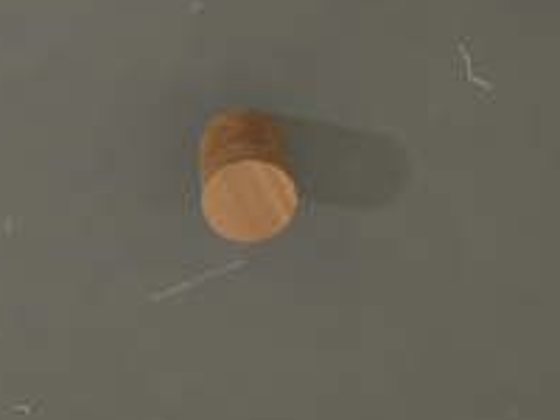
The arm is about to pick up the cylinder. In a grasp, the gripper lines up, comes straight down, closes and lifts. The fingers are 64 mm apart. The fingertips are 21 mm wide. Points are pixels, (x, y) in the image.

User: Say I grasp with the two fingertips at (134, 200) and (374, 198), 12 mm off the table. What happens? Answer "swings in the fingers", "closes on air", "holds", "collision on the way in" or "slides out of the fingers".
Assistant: holds
